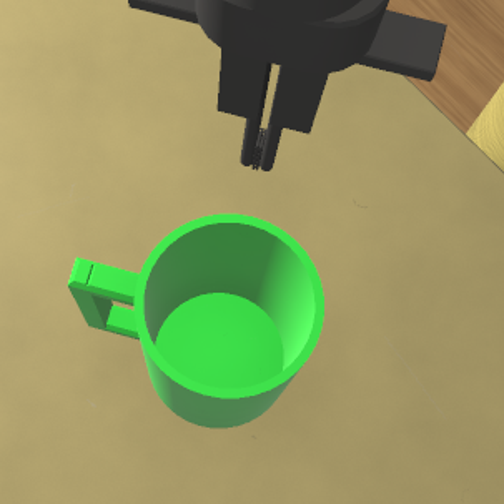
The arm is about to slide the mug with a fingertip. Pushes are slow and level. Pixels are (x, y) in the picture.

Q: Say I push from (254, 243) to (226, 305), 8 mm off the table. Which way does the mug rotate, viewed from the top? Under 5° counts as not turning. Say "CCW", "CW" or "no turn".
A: no turn

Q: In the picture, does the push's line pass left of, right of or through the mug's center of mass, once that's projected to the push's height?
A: Through it

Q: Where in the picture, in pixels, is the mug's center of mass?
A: (208, 333)

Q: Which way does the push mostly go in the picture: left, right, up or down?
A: down
